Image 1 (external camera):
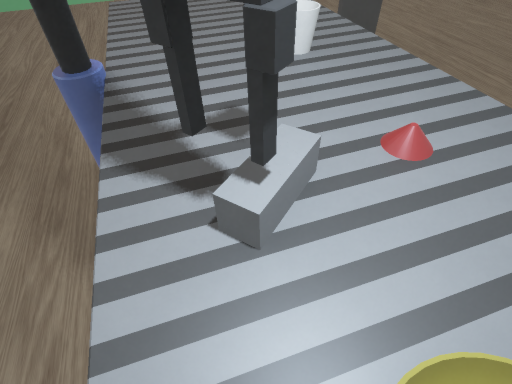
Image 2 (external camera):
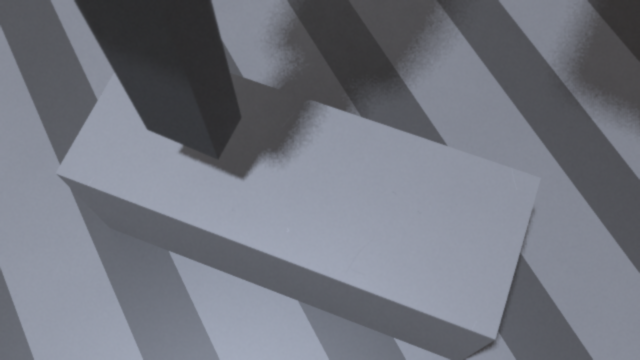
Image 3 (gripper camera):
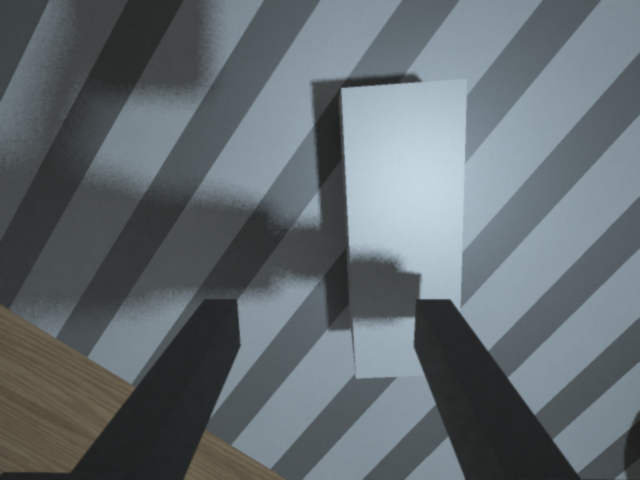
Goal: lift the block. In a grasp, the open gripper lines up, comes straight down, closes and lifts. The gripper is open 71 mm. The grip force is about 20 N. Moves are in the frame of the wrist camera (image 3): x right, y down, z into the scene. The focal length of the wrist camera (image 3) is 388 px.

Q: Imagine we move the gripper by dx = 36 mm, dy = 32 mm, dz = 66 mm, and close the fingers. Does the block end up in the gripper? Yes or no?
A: Yes
